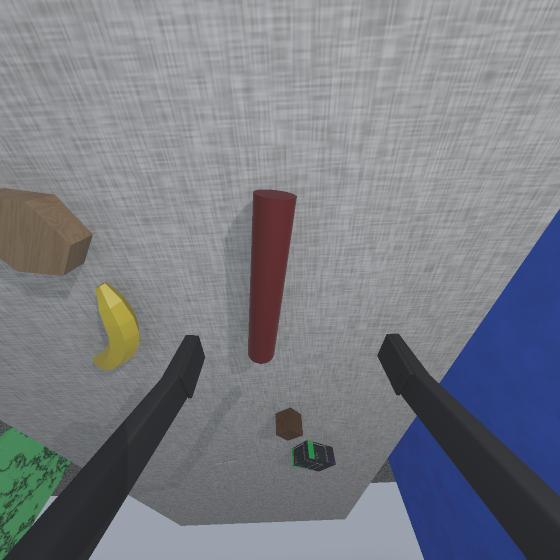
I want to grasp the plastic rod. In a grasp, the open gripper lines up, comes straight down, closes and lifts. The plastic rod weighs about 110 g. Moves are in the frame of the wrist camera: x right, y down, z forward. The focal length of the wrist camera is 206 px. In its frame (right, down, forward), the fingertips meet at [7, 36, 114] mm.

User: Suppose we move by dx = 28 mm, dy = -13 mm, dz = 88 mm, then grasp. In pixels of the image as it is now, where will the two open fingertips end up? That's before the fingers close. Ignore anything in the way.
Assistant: [265, 304] and [366, 304]

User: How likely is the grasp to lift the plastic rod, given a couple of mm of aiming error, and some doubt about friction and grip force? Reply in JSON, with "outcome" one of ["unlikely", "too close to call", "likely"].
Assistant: {"outcome": "unlikely"}

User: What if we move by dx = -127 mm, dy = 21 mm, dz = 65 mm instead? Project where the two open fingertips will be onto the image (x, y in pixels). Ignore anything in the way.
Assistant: [84, 346] and [200, 345]

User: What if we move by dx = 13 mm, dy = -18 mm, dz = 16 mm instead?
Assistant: [232, 309] and [389, 308]

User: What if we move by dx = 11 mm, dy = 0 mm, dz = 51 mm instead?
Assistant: [240, 325] and [363, 324]

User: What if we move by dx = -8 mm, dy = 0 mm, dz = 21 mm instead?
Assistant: [203, 335] and [354, 334]

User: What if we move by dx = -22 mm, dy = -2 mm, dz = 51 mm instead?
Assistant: [198, 323] and [322, 322]

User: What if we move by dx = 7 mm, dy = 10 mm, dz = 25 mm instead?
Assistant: [227, 349] and [374, 348]

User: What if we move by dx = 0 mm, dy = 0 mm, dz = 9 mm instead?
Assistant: [208, 341] and [373, 340]

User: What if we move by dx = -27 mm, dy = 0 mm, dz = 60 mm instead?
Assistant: [197, 323] and [315, 322]
